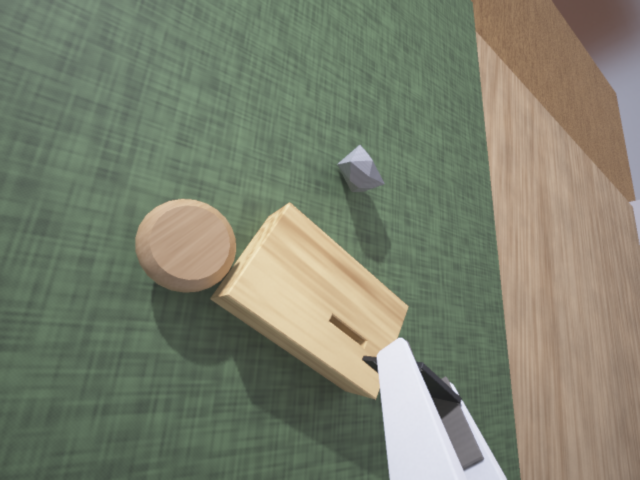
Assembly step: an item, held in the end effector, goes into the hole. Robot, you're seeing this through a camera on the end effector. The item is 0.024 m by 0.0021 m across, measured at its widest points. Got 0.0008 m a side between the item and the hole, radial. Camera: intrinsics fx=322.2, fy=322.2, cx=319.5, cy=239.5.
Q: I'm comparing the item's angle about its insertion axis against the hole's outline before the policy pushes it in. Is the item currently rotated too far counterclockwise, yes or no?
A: No.
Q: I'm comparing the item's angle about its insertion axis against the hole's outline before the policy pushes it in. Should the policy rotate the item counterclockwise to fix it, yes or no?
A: Yes.
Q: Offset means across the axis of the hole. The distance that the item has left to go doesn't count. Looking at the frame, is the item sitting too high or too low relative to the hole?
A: Too low
